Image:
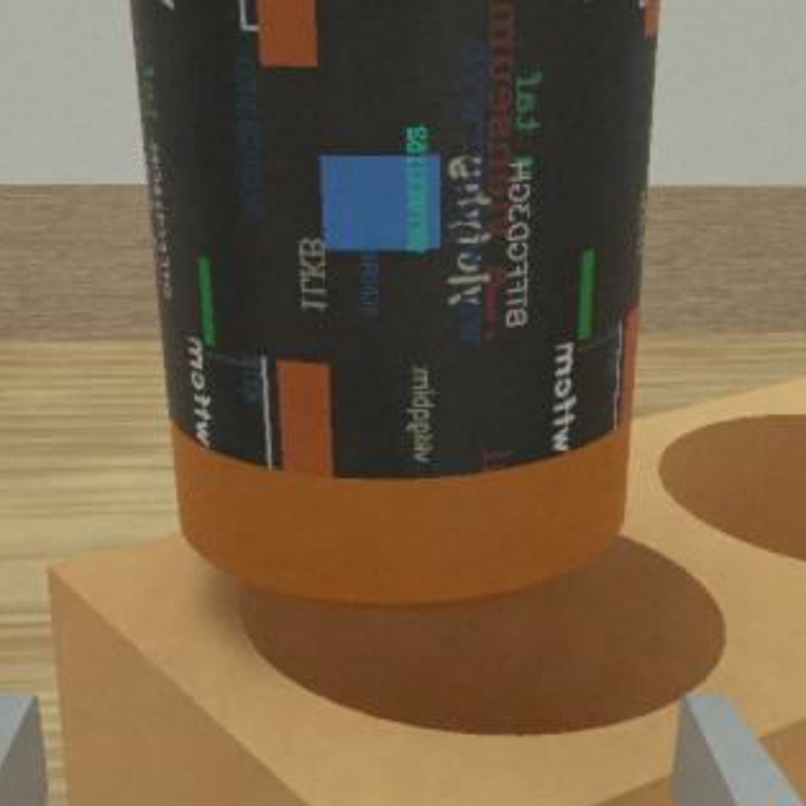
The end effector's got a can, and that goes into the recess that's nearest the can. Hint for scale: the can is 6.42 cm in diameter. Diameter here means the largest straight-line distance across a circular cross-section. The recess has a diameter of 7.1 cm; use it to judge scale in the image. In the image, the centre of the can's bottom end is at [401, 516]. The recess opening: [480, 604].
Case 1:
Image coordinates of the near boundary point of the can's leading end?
[389, 610]
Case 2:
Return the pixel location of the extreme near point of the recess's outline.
[479, 734]
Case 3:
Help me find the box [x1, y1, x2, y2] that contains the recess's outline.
[240, 506, 724, 735]
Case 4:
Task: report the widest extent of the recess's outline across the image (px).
487
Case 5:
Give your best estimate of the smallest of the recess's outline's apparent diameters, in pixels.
227
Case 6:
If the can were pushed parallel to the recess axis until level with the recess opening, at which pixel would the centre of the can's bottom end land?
[397, 587]
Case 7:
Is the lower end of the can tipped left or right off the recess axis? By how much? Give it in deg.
3 degrees right
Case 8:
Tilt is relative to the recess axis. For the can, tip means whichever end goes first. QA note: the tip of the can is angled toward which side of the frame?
Right
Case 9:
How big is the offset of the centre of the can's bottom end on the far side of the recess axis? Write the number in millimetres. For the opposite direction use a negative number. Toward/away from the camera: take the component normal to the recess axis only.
3.9
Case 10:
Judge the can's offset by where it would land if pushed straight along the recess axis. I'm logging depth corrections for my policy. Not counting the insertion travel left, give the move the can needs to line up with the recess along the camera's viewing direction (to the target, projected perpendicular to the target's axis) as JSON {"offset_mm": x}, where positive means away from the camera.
{"offset_mm": -3.9}
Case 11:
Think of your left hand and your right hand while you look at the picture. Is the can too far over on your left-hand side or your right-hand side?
It's too far over on the left-hand side.
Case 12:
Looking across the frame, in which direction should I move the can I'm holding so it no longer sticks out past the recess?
To the right.
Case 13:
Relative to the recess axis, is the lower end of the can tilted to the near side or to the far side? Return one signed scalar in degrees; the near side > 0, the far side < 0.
1
